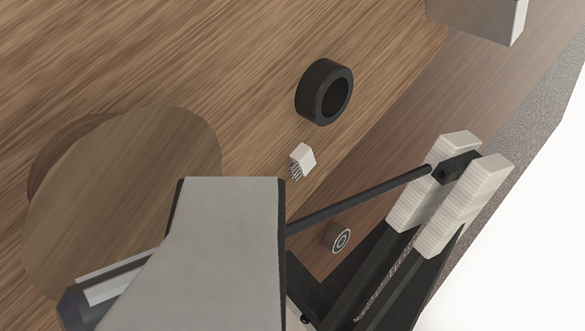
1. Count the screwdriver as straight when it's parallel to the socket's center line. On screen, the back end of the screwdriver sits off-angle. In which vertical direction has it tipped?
Down

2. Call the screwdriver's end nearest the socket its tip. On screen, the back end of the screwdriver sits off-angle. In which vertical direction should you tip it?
Up

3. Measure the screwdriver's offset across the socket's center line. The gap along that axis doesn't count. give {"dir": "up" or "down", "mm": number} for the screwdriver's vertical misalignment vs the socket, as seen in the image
{"dir": "up", "mm": 3.3}

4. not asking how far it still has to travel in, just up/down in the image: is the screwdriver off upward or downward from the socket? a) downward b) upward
b

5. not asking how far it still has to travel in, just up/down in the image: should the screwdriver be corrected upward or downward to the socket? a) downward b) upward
a

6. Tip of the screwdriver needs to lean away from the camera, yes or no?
Yes

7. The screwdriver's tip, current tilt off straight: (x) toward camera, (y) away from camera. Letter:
x

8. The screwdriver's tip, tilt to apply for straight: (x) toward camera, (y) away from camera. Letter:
y
